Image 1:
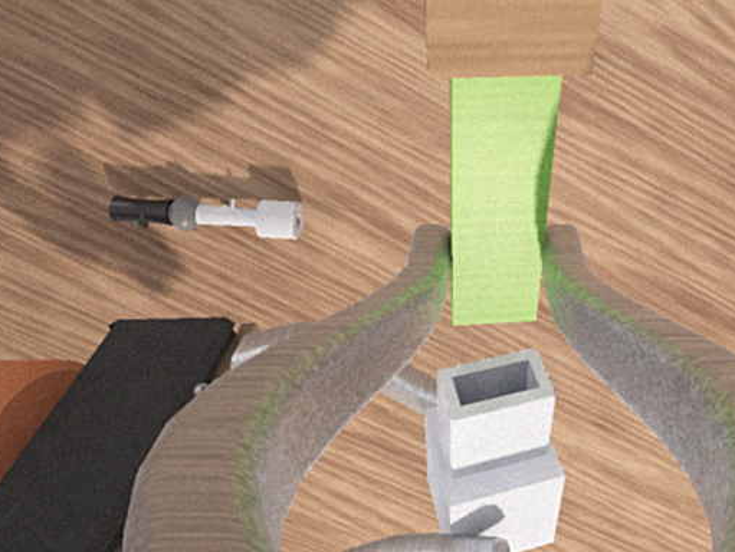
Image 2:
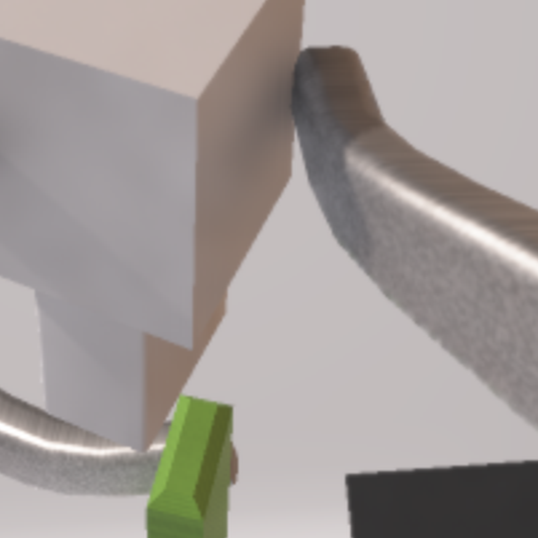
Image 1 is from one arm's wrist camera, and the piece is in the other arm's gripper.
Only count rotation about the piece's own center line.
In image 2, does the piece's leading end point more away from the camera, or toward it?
Away
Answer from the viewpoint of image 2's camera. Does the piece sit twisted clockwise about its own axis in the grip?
Yes
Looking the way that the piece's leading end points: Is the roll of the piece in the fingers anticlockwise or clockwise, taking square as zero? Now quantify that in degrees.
Clockwise, 27°
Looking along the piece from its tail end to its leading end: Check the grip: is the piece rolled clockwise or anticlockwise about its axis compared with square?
Clockwise
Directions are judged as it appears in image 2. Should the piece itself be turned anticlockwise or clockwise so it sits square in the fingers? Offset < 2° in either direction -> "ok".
Anticlockwise
